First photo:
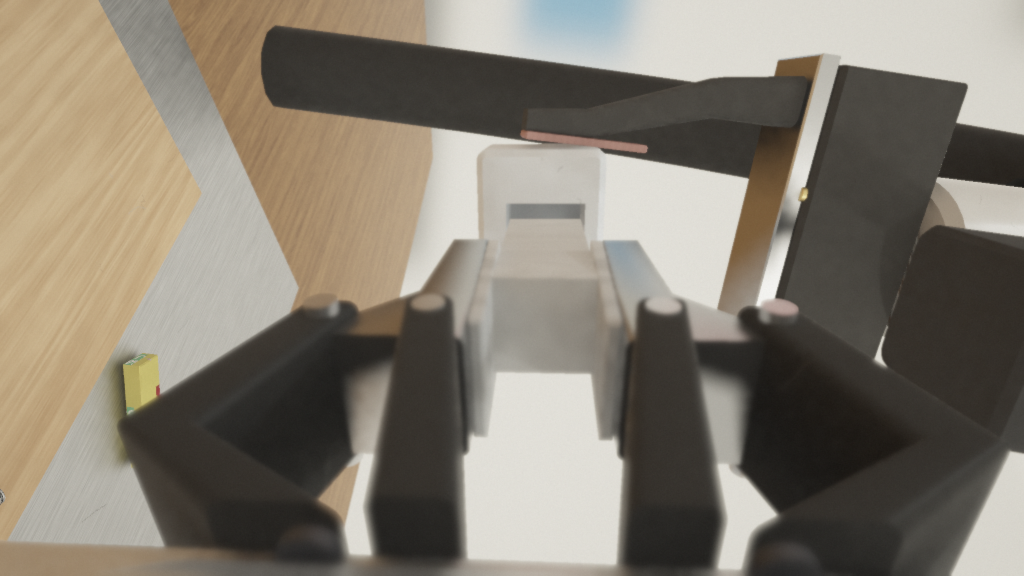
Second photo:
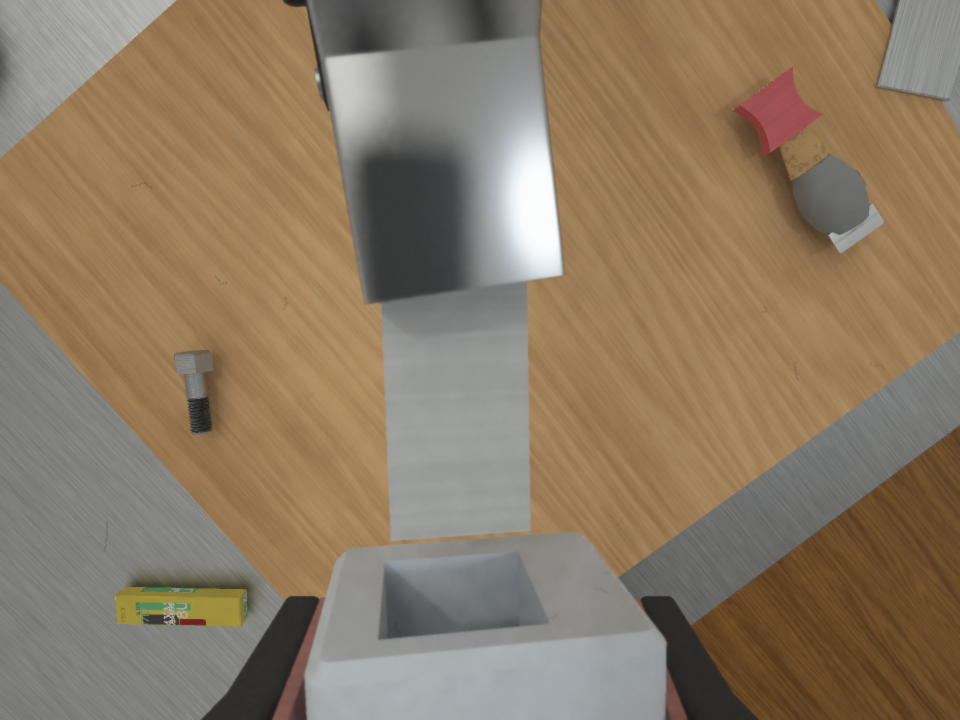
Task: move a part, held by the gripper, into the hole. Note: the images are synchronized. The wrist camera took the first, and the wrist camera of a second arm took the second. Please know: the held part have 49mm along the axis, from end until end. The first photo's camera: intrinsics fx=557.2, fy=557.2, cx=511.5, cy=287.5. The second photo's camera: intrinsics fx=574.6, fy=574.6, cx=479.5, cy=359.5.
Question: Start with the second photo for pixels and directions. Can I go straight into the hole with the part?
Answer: Yes. It's lined up and straight, so guide it straight in.
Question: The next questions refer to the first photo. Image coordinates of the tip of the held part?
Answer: (544, 252)
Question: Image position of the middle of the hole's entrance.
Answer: (545, 242)
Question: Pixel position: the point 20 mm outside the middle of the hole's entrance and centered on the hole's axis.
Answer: (544, 262)
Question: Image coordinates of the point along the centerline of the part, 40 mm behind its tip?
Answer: (544, 308)
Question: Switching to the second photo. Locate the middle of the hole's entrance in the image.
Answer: (458, 589)
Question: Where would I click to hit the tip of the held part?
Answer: (455, 510)
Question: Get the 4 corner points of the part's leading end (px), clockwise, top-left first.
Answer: (393, 494), (506, 487), (530, 530), (390, 541)
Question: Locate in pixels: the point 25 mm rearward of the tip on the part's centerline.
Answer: (450, 328)
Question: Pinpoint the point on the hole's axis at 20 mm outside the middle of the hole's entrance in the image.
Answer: (454, 448)
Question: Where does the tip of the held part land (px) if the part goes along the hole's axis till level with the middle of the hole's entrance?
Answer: (458, 589)
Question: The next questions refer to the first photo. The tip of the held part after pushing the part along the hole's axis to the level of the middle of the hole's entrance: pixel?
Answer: (545, 242)
